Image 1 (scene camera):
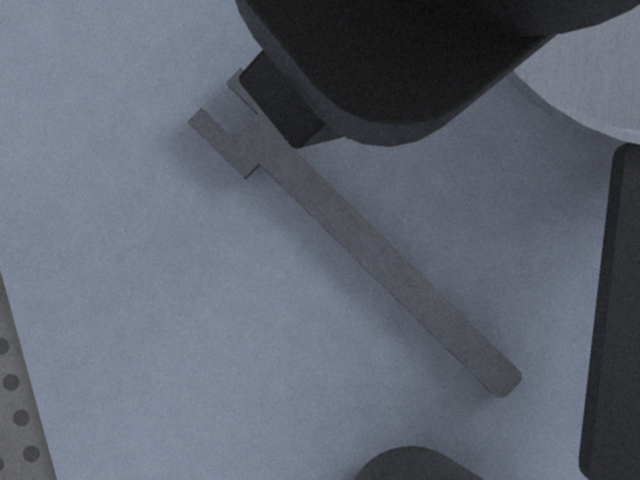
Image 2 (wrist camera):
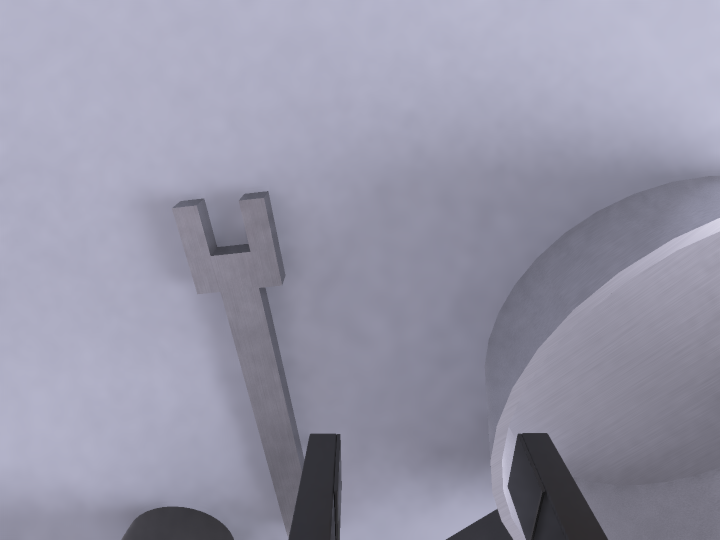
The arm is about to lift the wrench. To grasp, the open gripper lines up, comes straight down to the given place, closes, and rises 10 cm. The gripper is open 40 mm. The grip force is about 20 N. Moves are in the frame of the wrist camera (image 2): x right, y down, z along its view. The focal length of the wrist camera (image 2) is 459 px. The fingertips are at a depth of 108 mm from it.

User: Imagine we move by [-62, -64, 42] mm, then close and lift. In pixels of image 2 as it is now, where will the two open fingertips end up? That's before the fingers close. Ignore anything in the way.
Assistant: [155, 211] and [277, 211]

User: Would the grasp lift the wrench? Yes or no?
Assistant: Yes

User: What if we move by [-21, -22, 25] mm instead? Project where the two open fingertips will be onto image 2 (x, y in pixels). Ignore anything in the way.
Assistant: [273, 347] and [411, 347]

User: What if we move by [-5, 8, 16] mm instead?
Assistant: [325, 464] and [474, 464]
